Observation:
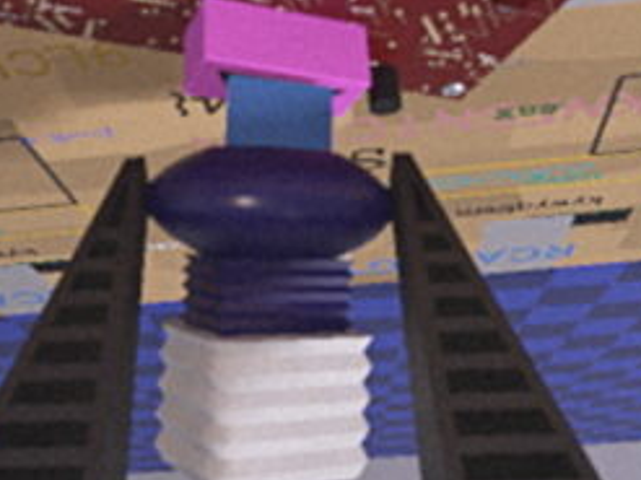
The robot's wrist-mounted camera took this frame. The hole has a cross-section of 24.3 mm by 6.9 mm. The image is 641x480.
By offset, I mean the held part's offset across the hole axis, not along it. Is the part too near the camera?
Yes
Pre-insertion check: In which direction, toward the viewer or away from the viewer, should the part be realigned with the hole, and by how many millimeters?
Away from the viewer, 5.6 mm
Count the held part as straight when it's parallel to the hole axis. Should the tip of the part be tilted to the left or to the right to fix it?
The tip should be tilted to the left.
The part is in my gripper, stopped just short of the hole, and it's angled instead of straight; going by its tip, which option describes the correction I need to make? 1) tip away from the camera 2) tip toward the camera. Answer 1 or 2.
1
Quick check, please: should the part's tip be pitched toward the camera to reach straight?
No
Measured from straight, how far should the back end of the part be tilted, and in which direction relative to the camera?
23.0°, toward the camera
